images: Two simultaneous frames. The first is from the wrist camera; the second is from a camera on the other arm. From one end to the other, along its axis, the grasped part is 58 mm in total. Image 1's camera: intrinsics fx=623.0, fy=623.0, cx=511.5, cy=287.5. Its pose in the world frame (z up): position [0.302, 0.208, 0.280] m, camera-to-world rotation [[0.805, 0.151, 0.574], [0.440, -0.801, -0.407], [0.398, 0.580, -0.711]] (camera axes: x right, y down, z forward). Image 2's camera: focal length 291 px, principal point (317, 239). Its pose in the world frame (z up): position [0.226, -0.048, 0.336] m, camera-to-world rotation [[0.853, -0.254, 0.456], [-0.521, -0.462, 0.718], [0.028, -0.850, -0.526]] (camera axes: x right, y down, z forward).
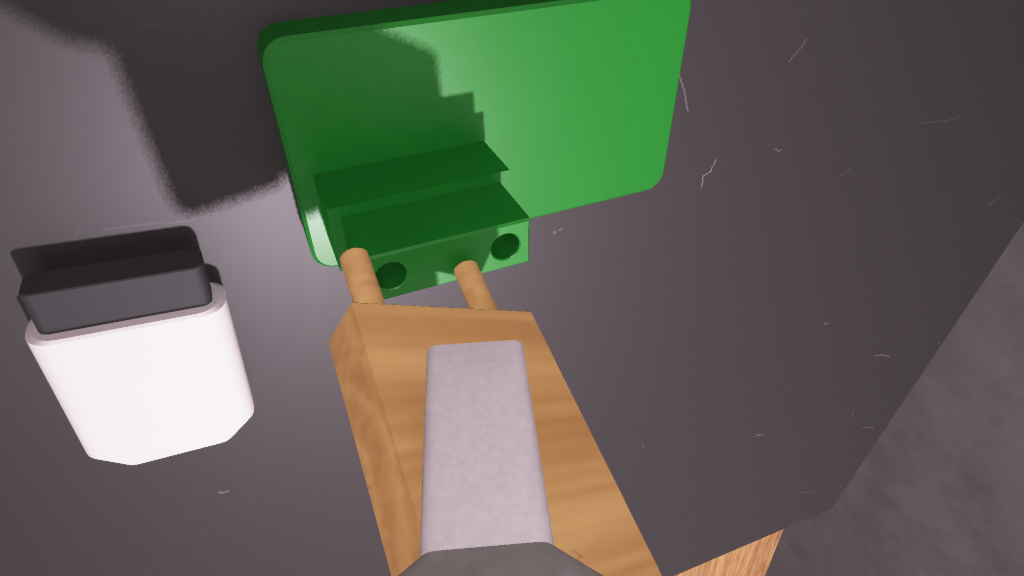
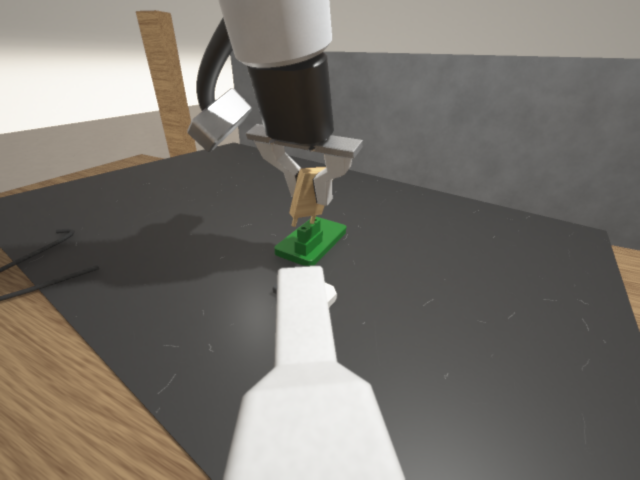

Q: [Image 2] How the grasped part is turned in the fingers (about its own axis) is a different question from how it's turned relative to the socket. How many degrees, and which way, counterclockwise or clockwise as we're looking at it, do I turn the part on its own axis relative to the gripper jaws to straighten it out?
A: 28 degrees counterclockwise
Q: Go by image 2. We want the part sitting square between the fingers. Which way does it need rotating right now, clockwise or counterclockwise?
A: It needs rotating counterclockwise, by 28°.
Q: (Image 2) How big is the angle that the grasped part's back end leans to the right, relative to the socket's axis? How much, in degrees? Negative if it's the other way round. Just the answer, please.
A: 12
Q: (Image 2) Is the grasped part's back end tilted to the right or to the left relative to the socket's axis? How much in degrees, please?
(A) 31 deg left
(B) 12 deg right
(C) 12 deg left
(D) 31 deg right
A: B
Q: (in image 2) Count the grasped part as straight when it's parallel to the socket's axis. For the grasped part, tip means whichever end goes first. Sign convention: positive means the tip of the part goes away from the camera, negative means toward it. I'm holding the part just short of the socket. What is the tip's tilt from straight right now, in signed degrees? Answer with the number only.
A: 9
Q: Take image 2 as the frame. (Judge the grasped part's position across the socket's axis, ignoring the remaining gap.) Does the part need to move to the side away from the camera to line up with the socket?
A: Yes
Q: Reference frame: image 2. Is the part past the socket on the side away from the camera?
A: No
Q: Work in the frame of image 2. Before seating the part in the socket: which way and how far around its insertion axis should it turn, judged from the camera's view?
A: counterclockwise 28°
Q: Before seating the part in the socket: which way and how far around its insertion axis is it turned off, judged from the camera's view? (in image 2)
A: clockwise 28°
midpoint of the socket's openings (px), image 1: (450, 261)
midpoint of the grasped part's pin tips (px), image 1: (412, 260)
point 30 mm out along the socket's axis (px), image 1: (525, 387)
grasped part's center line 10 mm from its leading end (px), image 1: (431, 310)
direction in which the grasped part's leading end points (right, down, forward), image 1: [-0.37, -0.76, 0.53]
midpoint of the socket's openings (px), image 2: (309, 223)
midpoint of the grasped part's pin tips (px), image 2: (302, 224)
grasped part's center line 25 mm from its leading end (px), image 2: (308, 202)
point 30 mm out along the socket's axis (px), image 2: (309, 195)
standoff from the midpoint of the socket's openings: 2 mm
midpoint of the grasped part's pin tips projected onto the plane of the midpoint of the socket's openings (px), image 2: (302, 225)
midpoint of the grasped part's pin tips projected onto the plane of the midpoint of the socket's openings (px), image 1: (409, 255)
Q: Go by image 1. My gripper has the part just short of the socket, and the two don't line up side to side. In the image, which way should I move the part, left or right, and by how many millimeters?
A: Right, 5 mm
